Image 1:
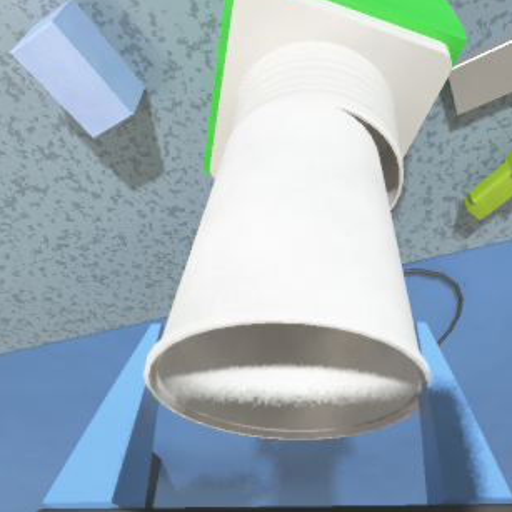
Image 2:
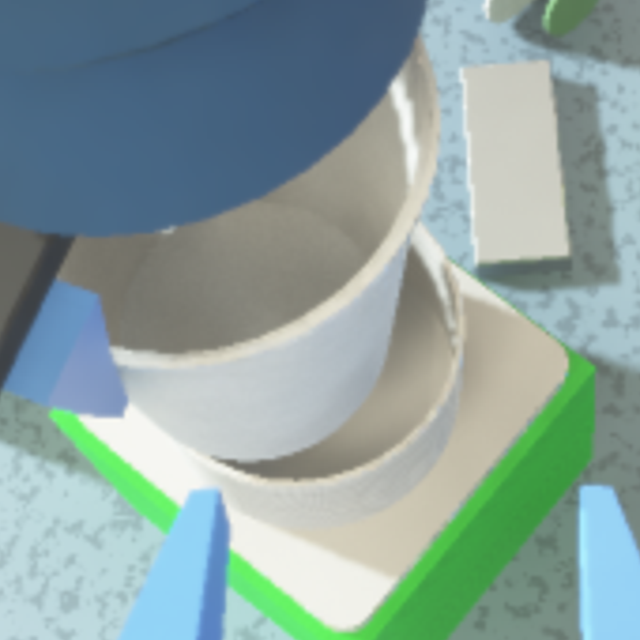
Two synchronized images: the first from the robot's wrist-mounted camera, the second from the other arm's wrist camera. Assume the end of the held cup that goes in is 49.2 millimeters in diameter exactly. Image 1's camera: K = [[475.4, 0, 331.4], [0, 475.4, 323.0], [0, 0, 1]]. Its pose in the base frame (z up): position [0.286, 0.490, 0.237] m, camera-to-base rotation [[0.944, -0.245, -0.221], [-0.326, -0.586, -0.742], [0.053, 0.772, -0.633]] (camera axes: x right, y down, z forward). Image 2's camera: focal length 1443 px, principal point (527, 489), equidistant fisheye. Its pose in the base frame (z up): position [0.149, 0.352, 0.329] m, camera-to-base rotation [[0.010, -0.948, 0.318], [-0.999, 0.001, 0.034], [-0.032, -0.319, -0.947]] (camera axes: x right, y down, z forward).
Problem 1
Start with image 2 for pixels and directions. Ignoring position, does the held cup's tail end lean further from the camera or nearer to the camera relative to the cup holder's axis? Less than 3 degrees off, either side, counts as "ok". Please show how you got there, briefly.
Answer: If it were straight, the held cup would be seen about 22° from end-on
It's seen about 21° from end-on
Its tail end leans 22 - 21 = 1° nearer to the camera, so its tip points further from the camera
Answer: ok
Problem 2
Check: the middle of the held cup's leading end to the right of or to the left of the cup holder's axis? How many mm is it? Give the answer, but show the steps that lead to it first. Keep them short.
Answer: Tip at (251, 325), cup holder at (298, 325)
Gap along the axis ≈ 1.7 mm
Pushed straight in, it lands at (252, 329)
Its miss has a component of 44.7 px to the left
Scale that way ≈ 5.62 px/mm
Offset = 44.7 / 5.62 = 8.0 mm
Answer: Left, 8.0 mm
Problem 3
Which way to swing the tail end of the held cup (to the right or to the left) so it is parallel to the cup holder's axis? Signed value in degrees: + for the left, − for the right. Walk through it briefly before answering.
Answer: Tip at (251, 325)
30 mm back along its center line: (230, 262)
If it were straight, that would be at (230, 259)
The difference has a component of 1.1 px to the left
At about 6.35 px/mm, that's 1.1 / 6.35 = 0.2 mm
Its tail end leans asin(0.2 / 30) = 0° that way
Answer: 0
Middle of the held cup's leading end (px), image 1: (303, 170)
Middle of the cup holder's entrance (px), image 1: (314, 185)
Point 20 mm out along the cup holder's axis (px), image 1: (314, 229)
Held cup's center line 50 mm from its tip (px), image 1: (295, 299)
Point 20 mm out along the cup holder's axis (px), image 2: (288, 282)
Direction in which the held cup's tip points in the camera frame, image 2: [-0.07, 0.22, 0.97]
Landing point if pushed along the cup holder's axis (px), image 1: (303, 167)
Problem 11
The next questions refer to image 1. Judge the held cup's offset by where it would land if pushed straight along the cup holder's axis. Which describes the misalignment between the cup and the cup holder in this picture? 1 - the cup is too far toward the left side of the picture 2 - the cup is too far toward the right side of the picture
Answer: 1
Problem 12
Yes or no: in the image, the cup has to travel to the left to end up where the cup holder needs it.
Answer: No
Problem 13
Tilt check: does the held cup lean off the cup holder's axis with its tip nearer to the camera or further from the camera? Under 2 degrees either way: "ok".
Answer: ok
